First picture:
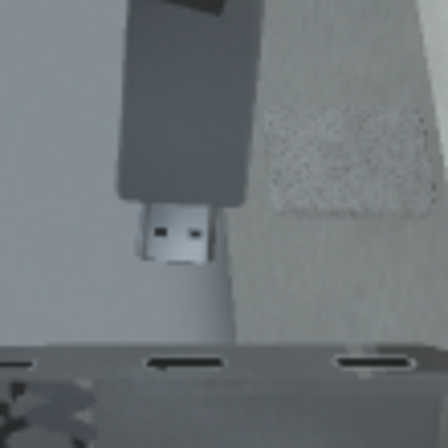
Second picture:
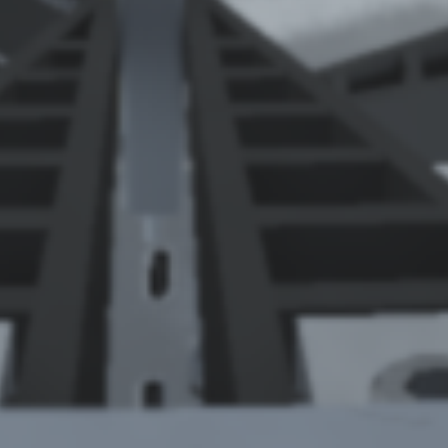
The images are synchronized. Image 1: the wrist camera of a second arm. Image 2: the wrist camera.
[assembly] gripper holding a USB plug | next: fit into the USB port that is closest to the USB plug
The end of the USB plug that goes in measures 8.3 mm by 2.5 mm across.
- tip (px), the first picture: (174, 258)
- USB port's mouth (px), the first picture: (184, 363)
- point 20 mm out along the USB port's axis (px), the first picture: (183, 185)
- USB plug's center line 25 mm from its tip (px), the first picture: (193, 26)
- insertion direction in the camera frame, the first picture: [0.02, 0.89, 0.45]
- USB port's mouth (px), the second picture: (159, 273)
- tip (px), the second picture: (153, 221)
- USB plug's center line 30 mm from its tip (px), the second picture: (151, 26)
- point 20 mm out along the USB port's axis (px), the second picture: (151, 171)
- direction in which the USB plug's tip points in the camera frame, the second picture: [0.02, 0.78, 0.62]
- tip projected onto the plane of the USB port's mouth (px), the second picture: (157, 279)
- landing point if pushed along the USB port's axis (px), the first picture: (175, 362)
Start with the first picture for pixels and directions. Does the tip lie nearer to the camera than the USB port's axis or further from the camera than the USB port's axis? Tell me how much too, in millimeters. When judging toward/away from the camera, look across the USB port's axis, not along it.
further, 0.1 mm
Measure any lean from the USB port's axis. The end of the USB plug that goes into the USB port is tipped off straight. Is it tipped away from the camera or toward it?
away
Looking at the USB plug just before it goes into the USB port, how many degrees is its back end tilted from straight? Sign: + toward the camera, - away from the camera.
+2°
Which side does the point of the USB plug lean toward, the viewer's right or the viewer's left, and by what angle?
The viewer's left, 5°
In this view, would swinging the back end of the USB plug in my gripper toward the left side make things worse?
No
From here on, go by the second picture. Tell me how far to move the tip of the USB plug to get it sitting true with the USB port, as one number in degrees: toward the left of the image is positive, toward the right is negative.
-3°
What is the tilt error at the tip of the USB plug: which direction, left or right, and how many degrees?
Left, 3°
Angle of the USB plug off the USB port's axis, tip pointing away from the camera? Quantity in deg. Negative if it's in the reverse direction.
-4
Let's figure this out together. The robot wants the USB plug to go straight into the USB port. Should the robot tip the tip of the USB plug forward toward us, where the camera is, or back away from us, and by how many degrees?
Back away from us, 4 degrees.
